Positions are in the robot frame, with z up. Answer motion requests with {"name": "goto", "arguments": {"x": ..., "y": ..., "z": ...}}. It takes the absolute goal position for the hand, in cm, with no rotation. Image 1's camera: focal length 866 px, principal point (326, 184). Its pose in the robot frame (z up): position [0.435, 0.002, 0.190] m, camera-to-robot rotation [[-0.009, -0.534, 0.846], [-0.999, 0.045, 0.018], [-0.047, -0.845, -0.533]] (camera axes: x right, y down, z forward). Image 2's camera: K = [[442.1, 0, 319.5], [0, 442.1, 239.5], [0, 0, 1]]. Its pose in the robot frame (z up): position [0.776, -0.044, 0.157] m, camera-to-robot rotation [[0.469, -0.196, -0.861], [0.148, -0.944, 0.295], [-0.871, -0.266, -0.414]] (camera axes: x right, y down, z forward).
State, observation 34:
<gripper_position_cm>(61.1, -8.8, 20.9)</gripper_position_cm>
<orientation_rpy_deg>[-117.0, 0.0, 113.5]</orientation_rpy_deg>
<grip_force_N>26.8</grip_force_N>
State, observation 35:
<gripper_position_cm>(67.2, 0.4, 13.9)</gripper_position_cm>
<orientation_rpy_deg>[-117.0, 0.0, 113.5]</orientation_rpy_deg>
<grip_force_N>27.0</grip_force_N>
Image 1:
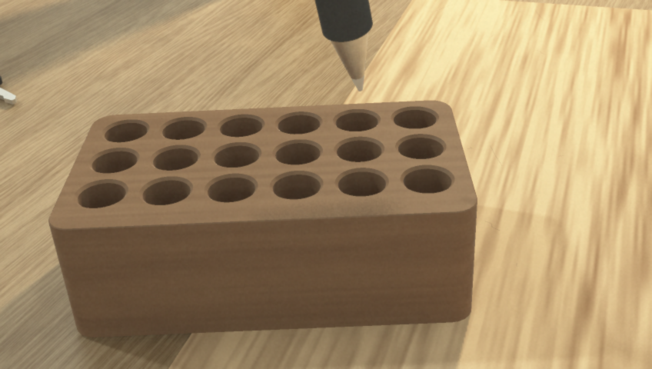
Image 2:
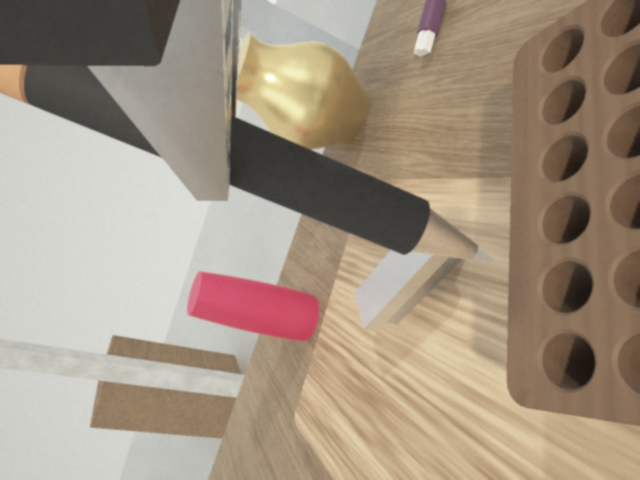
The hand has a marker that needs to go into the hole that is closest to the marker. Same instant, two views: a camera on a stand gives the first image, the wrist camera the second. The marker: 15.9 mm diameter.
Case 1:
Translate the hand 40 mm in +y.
{"name": "goto", "arguments": {"x": 67.2, "y": 4.4, "z": 13.9}}
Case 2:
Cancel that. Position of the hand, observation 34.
(61.1, -8.8, 20.9)
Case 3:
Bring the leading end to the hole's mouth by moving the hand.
{"name": "goto", "arguments": {"x": 67.0, "y": 0.4, "z": 10.5}}
